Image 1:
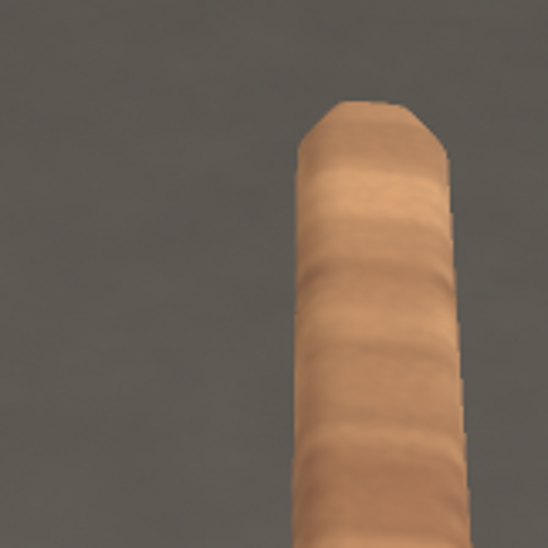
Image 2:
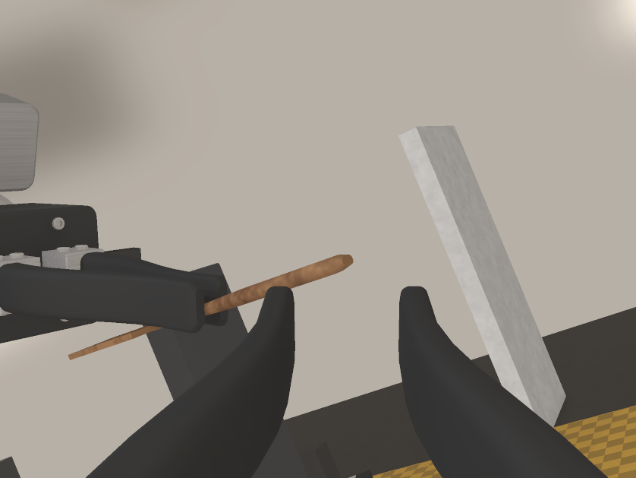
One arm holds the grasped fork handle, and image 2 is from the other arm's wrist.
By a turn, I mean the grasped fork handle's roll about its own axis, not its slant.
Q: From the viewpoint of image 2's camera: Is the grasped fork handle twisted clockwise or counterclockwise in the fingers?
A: counterclockwise

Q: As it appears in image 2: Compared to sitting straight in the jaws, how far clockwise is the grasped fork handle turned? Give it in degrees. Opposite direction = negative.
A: -6.8

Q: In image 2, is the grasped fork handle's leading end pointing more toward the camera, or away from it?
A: toward

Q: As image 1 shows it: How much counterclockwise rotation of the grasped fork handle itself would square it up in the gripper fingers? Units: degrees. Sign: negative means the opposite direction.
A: 6.8

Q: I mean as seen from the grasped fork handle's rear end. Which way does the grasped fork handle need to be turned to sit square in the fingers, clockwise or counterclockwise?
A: counterclockwise
